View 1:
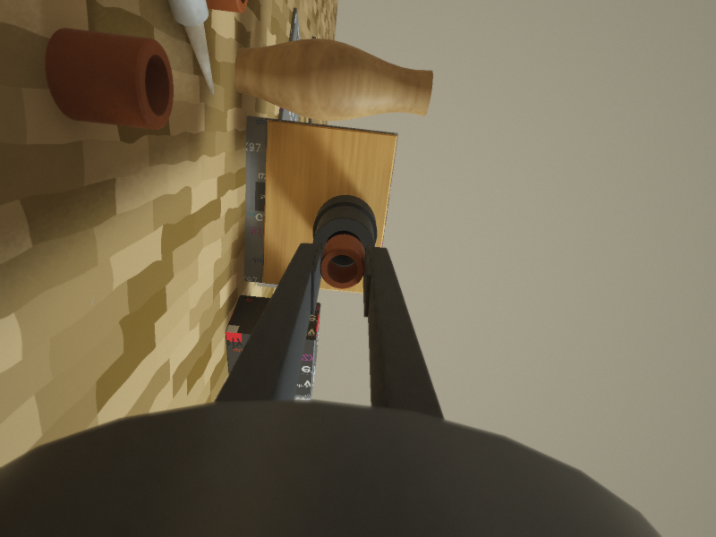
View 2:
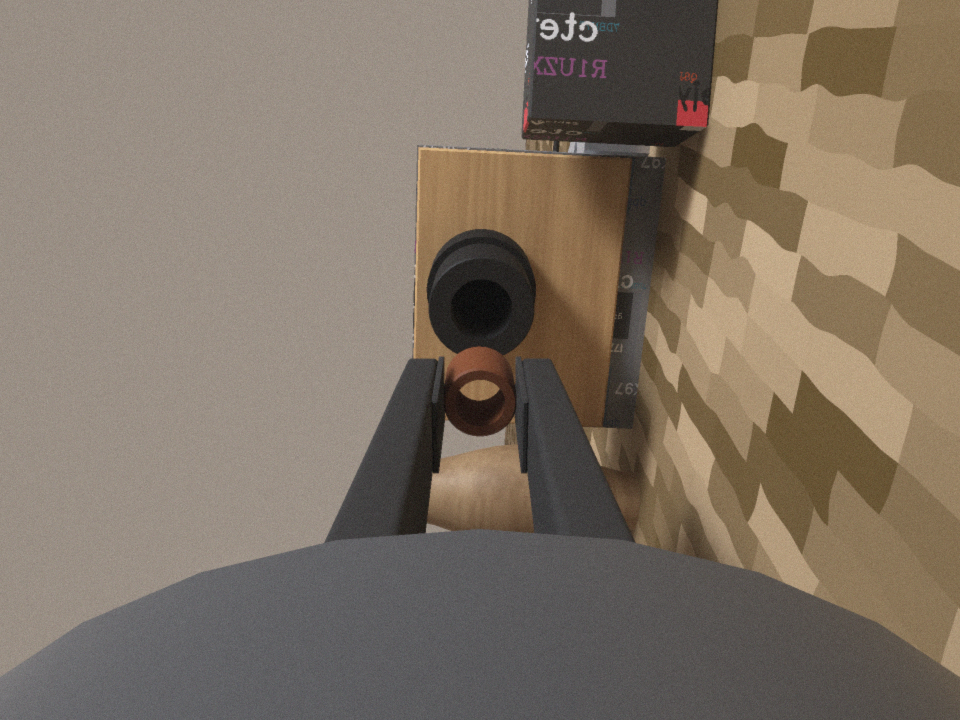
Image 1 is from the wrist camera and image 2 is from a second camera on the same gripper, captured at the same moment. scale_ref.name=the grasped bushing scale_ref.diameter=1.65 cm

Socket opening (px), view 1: (343, 248)
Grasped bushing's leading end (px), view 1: (344, 253)
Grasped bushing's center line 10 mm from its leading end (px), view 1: (342, 263)
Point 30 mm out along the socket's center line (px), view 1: (341, 272)
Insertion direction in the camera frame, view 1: [0.00, -0.38, 0.93]
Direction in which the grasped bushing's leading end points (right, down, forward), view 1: [0.01, -0.38, 0.93]
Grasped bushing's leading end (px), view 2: (479, 379)
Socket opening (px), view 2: (481, 309)
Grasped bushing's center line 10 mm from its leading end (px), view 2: (479, 393)
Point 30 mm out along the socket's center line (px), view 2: (481, 340)
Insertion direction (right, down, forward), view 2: [0.00, -0.31, 0.95]
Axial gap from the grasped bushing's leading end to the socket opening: 0.032 m
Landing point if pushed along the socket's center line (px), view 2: (479, 340)
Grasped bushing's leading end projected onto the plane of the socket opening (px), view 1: (345, 230)
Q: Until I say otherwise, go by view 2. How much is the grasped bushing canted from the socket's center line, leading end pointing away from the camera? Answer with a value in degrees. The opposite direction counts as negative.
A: 0
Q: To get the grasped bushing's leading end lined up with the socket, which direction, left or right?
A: Right
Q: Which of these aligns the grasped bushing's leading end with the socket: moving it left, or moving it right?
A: Right
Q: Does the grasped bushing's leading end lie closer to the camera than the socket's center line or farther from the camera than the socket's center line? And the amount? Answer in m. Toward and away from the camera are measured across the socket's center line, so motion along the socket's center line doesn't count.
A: 0.009 m farther
